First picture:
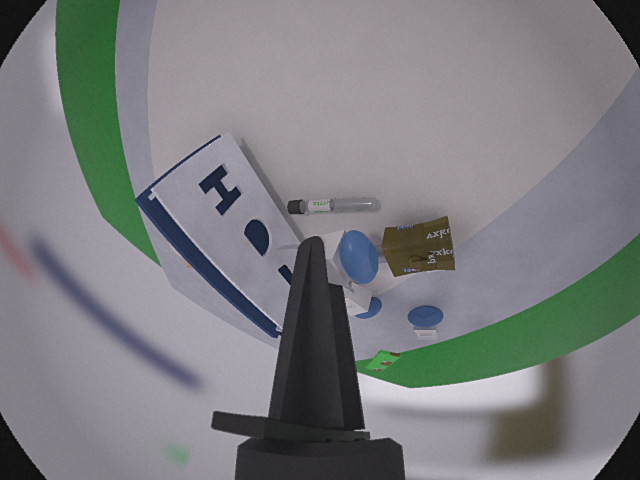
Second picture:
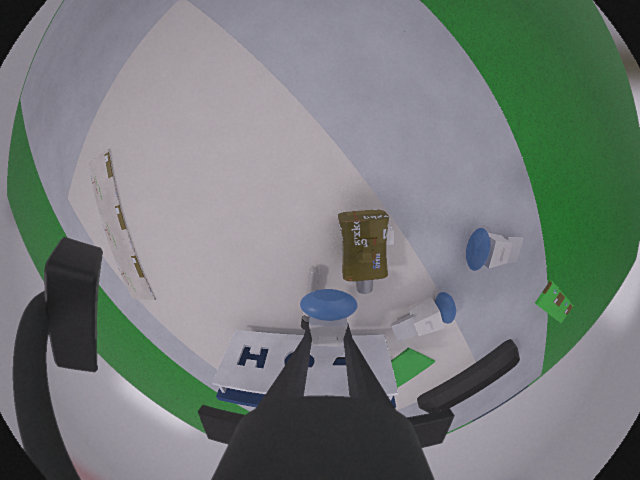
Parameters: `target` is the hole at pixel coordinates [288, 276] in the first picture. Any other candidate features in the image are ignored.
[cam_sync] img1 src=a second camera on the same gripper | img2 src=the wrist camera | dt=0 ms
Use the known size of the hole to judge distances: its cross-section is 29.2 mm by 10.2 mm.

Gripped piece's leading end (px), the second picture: [326, 352]
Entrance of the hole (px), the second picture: [347, 361]
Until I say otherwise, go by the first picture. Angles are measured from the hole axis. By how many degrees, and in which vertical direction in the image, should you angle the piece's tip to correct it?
3° down
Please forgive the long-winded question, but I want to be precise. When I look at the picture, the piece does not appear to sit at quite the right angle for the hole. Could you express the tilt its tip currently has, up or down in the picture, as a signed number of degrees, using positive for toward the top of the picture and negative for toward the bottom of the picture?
+3°
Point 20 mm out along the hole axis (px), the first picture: [308, 276]
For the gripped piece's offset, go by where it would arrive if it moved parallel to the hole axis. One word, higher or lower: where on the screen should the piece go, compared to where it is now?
lower
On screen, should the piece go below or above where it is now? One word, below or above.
below
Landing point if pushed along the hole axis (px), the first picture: [277, 258]
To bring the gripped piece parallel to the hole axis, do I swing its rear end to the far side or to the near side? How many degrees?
Far side, 1°
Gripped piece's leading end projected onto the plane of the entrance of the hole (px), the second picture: [326, 359]
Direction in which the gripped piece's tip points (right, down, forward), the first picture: [-0.84, 0.04, 0.54]
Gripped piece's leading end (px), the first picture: [287, 258]
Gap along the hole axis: 10 mm
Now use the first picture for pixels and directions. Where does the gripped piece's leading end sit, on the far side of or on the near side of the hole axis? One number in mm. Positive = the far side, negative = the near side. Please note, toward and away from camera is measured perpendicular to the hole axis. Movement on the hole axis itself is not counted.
-14
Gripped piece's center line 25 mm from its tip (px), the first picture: [313, 258]
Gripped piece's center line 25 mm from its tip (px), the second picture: [327, 335]
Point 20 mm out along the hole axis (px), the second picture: [349, 347]
